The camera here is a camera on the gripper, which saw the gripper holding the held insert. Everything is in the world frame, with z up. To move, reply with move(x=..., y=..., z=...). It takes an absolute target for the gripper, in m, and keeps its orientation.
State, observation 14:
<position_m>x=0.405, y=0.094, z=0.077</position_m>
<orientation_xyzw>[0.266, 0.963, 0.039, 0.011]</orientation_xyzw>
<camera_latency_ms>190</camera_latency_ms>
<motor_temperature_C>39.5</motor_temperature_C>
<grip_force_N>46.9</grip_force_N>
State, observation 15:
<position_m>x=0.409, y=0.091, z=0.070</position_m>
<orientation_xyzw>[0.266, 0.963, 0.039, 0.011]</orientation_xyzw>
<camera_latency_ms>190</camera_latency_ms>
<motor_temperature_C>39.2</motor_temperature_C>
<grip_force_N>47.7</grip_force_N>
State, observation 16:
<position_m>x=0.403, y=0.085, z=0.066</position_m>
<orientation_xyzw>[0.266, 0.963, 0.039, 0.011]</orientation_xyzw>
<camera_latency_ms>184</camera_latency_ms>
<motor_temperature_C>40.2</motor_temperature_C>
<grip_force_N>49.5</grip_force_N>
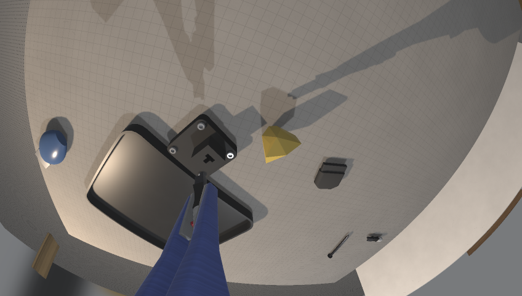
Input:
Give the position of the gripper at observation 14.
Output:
x=0.405, y=0.094, z=0.077
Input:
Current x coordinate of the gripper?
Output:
0.403
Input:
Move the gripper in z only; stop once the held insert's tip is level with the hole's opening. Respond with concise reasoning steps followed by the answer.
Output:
Now at x=0.403, y=0.085, z=0.066
Move by x=0.000, y=0.000, z=-0.022
x: 0.403 + 0.000 = 0.403
y: 0.085 + 0.000 = 0.085
z: 0.066 - 0.022 = 0.044
Answer: move(x=0.403, y=0.085, z=0.044)
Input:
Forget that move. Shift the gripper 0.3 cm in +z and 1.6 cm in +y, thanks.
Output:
move(x=0.403, y=0.101, z=0.069)
